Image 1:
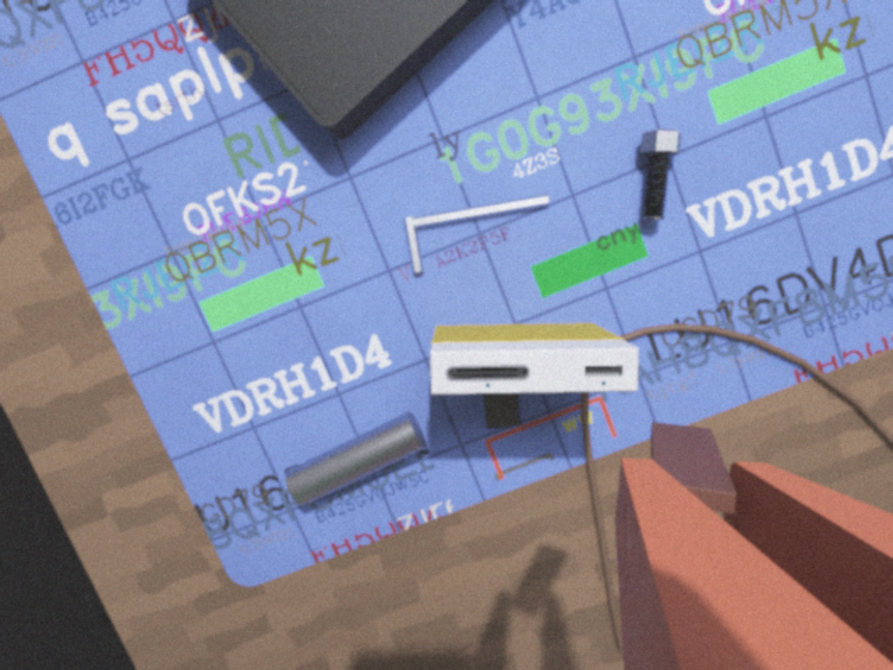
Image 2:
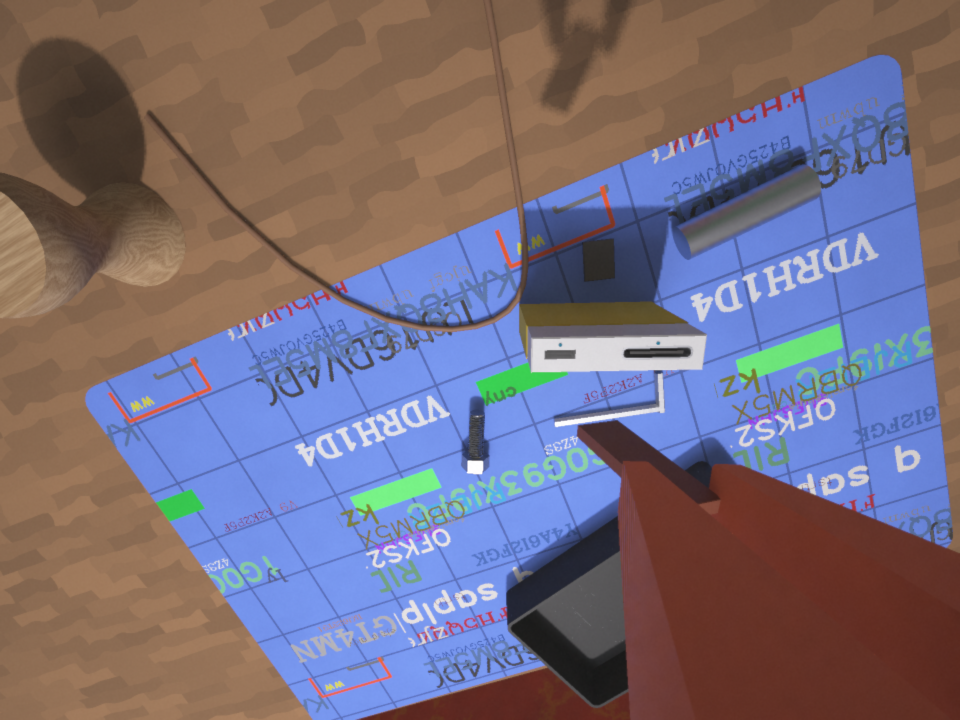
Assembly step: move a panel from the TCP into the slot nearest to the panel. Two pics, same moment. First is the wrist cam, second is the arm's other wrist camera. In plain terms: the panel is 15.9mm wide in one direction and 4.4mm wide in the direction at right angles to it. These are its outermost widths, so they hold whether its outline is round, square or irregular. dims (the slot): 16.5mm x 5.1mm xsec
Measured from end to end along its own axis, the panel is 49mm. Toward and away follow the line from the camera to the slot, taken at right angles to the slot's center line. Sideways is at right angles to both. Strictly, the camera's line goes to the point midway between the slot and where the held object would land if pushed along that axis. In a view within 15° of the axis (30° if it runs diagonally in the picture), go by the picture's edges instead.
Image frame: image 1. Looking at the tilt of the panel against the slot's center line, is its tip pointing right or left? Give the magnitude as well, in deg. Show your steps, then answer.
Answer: Tip at (680, 432)
30 mm back along its center line: (687, 467)
If it were straight, that would be at (729, 472)
The difference has a component of 39.6 px left
At about 4.22 px/mm, that's 39.6 / 4.22 = 9.4 mm
Its back end leans asin(9.4 / 30) = 18° that way, so its tip points right
Answer: 18° right

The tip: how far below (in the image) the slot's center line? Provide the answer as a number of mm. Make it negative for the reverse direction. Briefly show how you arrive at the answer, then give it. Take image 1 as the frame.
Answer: Tip at (680, 432), slot at (603, 371)
Gap along the axis ≈ 85.4 mm
Pushed straight in, it lands at (603, 370)
Its miss has a component of 0.5 px up in the image
Scale that way ≈ 2.23 px/mm
Offset = 0.5 / 2.23 = 0.2 mm
Answer: -0.2
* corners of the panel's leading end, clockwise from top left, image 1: (651, 421), (710, 428), (709, 443), (650, 436)
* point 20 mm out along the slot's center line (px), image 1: (616, 381)
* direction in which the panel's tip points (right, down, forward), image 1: [0.33, -0.12, 0.94]
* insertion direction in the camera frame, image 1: [0.02, -0.15, 0.99]
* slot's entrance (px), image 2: (560, 354)
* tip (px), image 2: (596, 427)
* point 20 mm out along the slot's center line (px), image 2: (566, 366)
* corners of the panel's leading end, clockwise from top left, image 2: (577, 424), (617, 419), (615, 430), (576, 436)
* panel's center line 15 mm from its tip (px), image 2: (621, 448)
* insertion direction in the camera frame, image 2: [0.01, -0.31, 0.95]
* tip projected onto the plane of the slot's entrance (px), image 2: (560, 355)

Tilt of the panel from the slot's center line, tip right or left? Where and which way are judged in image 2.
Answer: left

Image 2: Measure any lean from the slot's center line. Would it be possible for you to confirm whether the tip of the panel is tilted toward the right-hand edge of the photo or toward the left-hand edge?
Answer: It is tilted toward the left-hand edge.
